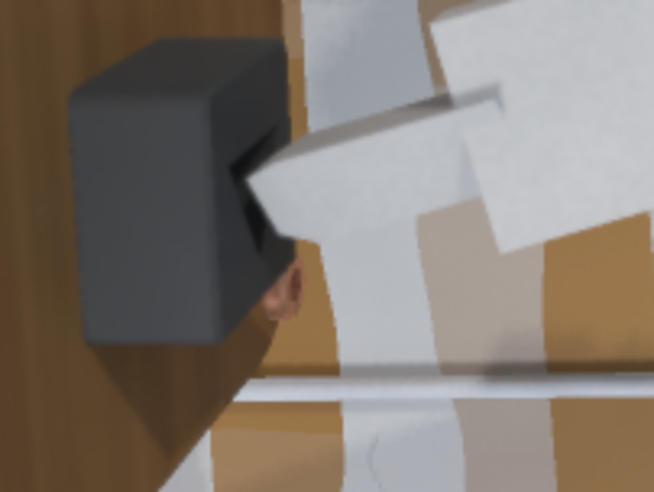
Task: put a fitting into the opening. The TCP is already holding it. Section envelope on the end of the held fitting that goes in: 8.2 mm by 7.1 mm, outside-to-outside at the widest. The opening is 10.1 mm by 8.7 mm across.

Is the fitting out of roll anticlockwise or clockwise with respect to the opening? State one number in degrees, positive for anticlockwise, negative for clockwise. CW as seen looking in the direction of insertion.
-3
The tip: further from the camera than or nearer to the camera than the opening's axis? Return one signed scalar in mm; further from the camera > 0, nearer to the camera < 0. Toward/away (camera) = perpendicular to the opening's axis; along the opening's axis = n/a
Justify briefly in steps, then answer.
Tip at (265, 190), opening at (256, 183)
Gap along the axis ≈ 1.2 mm
Pushed straight in, it lands at (248, 190)
Its miss has a component of 7.4 px nearer to the camera
Scale that way ≈ 5.04 px/mm
Offset = 7.4 / 5.04 = 1.5 mm
=> -1.5
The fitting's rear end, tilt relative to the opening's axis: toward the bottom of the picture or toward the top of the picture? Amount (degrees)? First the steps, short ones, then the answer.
Tip at (265, 190)
20 mm back along its center line: (544, 108)
If it were straight, that would be at (553, 190)
The difference has a component of 81.7 px toward the top of the picture
At about 14.53 px/mm, that's 81.7 / 14.53 = 5.6 mm
Its rear end leans asin(5.6 / 20) = 16° that way, so its tip points toward the bottom of the picture
=> Up, 16 deg
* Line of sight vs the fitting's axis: 72 deg
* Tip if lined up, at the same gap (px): (272, 183)
